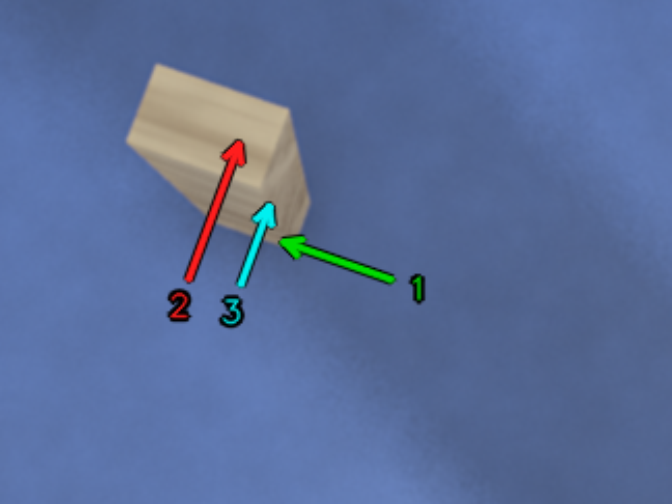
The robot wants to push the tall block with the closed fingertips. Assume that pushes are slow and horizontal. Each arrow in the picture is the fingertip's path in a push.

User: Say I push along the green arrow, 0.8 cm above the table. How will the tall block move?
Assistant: It slides, and turns clockwise by about 5° (seen from above).
